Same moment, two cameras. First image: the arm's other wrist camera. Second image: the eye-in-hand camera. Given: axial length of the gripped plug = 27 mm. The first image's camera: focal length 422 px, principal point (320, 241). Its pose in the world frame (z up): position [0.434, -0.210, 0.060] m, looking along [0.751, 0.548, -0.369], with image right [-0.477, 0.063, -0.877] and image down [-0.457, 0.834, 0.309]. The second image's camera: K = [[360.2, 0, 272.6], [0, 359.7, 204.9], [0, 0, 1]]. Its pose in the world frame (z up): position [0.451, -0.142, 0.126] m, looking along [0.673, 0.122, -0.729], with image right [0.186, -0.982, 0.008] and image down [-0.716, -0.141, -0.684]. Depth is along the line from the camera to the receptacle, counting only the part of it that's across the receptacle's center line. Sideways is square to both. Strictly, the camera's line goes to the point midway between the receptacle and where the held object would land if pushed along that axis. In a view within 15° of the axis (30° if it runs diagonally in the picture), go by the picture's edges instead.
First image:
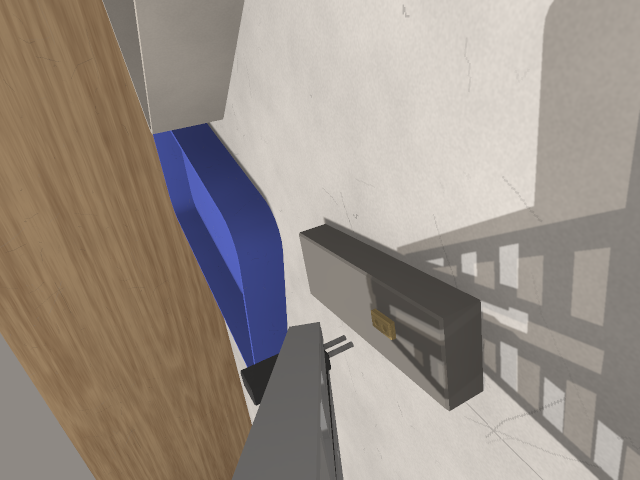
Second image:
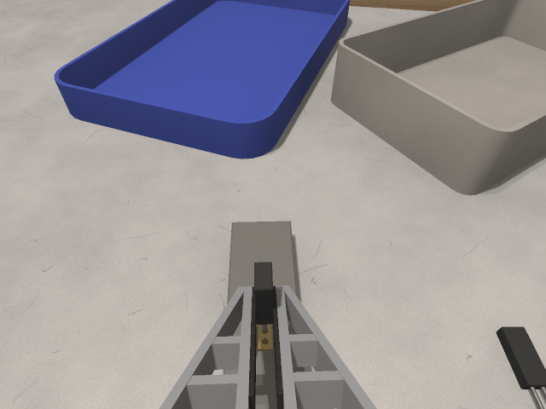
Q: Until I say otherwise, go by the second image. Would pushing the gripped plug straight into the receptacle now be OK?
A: Yes. It's lined up and straight, so guide it straight in.
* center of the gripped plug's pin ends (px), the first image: (348, 340)
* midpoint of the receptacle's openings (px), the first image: (380, 325)
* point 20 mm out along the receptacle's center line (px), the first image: (311, 357)
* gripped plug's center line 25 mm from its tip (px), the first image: (254, 384)
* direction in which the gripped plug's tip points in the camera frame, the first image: [0.88, -0.31, 0.37]
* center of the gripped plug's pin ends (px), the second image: (264, 323)
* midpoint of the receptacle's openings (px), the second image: (265, 335)
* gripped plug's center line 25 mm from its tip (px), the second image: (263, 278)
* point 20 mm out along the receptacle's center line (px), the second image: (264, 305)
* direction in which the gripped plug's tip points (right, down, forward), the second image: [0.00, 0.68, 0.73]
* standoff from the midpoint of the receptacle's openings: 9.6 mm
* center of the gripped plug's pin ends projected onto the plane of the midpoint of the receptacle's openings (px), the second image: (265, 336)
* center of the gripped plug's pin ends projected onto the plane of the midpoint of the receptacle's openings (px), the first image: (380, 325)
